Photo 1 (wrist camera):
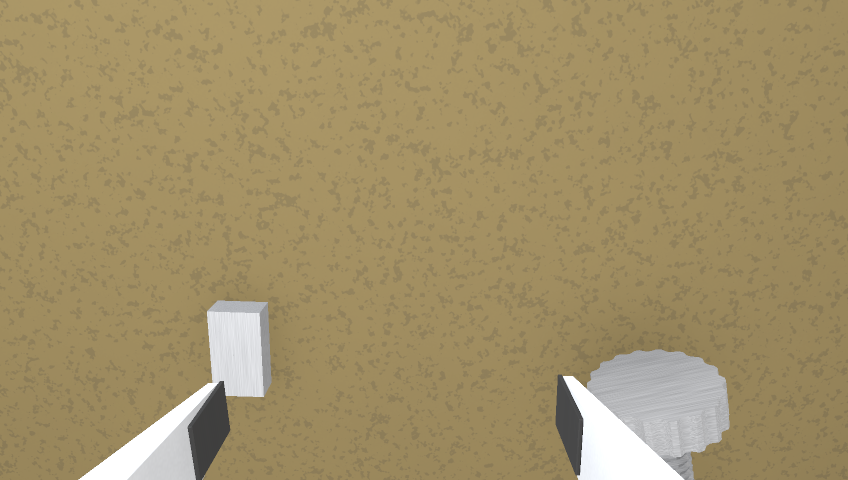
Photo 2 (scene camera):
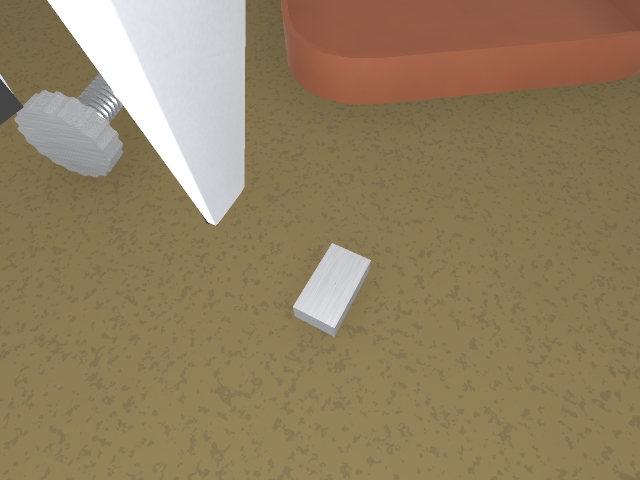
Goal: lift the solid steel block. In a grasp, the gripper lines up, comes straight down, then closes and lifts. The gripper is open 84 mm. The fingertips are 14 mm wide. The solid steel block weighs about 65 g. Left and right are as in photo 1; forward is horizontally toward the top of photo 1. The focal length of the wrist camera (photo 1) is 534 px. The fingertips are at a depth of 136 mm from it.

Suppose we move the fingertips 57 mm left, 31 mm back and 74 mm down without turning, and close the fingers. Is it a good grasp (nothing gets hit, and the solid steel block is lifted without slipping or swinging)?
Yes.

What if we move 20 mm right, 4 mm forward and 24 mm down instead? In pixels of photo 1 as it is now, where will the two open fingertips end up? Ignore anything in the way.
(322, 349) and (606, 343)

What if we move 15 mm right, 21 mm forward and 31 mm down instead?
(306, 286) and (586, 281)
